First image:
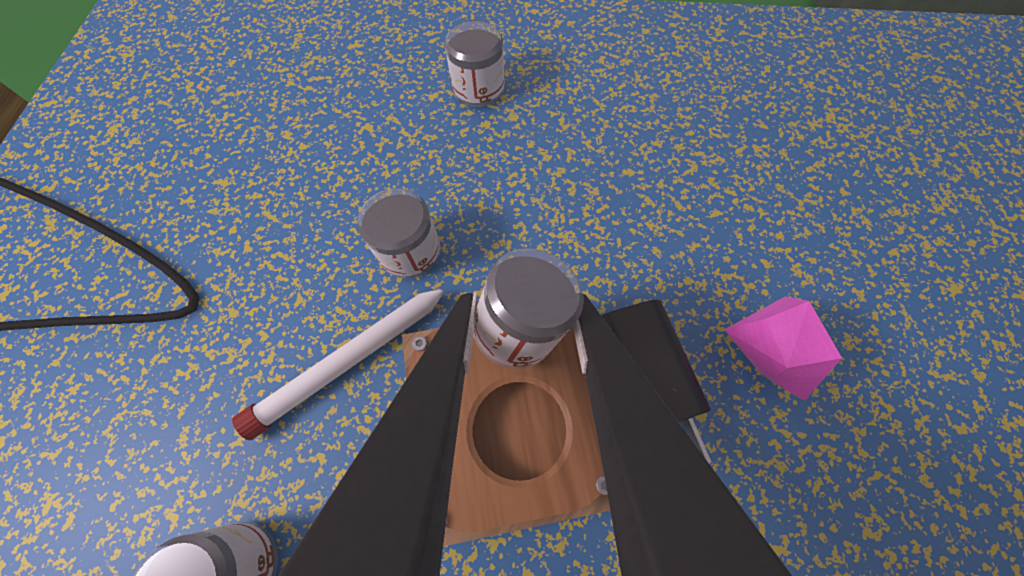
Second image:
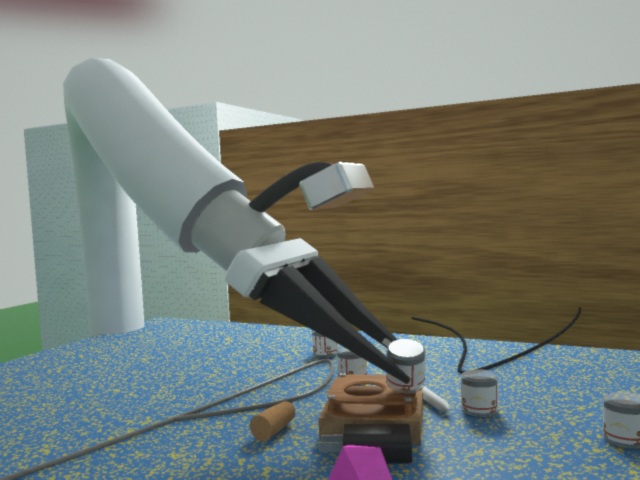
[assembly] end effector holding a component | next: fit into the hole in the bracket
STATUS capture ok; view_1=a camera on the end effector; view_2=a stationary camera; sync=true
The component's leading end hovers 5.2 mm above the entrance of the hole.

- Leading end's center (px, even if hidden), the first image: (512, 330)
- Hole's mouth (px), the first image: (519, 428)
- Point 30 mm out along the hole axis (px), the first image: (520, 421)
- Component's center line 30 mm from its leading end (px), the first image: (535, 291)
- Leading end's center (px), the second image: (405, 384)
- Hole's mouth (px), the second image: (364, 388)
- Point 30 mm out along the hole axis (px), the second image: (362, 351)
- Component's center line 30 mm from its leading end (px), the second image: (405, 350)
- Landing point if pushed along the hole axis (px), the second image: (405, 390)
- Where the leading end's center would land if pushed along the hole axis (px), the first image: (512, 334)
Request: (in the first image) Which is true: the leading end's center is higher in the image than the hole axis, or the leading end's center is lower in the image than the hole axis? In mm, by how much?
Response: Higher, 33.2 mm
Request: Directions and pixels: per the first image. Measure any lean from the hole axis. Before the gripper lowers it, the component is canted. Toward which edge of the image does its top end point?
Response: Right
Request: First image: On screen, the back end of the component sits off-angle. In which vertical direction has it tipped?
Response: Up
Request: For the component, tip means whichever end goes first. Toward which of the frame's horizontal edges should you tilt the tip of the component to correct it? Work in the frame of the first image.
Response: Toward the top edge
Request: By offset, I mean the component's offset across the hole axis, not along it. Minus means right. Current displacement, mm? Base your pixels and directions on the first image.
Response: 2.4 mm
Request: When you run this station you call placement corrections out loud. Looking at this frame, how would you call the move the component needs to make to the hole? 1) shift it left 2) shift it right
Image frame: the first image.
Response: 2
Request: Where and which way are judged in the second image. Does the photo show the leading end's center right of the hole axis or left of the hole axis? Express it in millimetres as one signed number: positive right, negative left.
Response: 32.5
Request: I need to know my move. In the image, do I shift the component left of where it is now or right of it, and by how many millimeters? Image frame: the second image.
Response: Left of it, 32.5 mm
